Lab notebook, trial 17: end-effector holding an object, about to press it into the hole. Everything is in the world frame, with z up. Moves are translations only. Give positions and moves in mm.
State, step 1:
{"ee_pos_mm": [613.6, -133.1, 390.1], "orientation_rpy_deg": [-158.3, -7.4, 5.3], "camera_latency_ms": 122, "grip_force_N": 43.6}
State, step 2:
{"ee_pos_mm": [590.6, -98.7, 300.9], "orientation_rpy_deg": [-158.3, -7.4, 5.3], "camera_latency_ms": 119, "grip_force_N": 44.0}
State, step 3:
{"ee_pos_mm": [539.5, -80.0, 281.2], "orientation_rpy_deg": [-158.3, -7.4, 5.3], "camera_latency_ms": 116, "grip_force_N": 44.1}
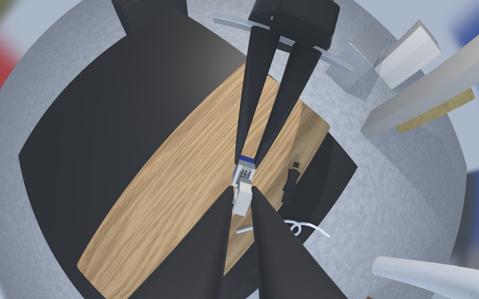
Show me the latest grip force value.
44.1 N

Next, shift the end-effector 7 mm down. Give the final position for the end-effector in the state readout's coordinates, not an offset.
[539.5, -80.0, 274.2]
